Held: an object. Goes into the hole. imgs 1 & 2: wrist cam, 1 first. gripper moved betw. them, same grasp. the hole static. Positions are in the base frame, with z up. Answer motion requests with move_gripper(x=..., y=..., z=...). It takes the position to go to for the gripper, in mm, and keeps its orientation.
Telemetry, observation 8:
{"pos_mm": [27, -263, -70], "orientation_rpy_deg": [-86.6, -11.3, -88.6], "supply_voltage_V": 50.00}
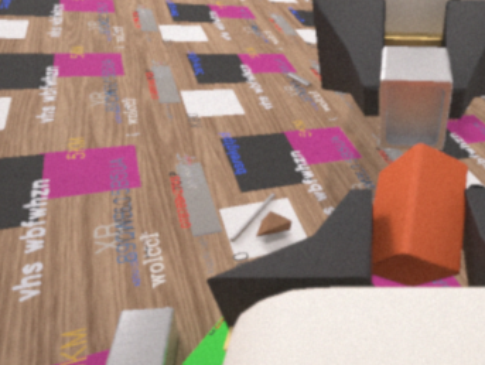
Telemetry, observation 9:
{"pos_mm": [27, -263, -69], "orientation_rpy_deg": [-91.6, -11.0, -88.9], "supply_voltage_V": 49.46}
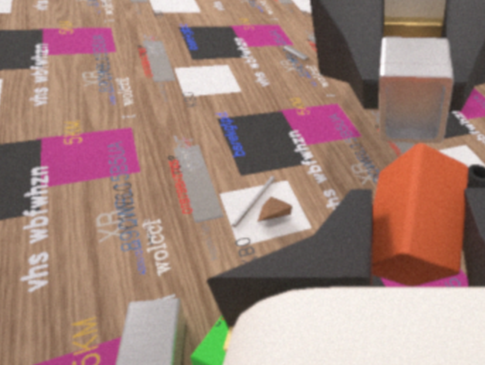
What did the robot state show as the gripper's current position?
[27, -263, -69]
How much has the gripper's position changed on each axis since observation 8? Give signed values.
[0, 0, 1]
